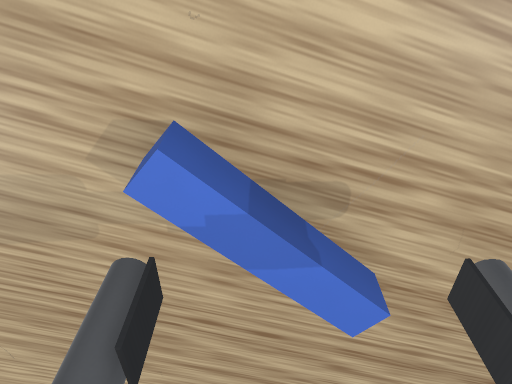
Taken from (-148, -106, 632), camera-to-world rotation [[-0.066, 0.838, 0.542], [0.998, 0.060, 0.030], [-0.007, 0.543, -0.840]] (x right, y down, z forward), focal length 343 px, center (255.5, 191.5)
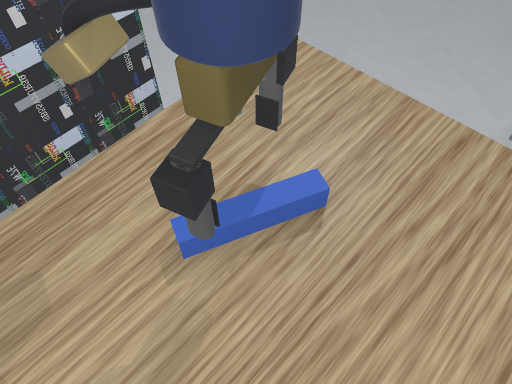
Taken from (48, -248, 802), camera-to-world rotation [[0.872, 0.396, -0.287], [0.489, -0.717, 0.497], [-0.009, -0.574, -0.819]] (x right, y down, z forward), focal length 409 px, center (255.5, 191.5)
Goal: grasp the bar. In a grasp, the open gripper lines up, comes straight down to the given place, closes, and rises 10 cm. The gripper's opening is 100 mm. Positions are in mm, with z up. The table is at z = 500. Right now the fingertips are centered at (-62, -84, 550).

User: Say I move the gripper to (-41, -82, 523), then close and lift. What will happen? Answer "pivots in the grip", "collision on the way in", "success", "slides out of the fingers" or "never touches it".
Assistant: success

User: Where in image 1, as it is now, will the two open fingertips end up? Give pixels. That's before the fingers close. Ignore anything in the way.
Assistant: (181, 262) and (410, 263)

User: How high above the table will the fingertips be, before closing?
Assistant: 23 mm

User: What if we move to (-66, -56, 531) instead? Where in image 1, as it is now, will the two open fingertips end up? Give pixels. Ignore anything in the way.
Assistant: (243, 235) and (506, 236)

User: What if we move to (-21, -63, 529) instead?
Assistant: (224, 306) and (443, 307)

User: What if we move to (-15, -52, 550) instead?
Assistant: (246, 360) and (488, 361)

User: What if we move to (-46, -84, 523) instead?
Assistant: (177, 256) and (410, 256)

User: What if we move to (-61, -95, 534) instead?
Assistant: (138, 244) and (403, 245)

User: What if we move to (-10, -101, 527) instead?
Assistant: (143, 313) and (353, 314)

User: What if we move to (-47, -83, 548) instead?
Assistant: (167, 300) and (440, 301)

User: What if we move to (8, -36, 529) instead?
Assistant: (276, 346) and (475, 347)
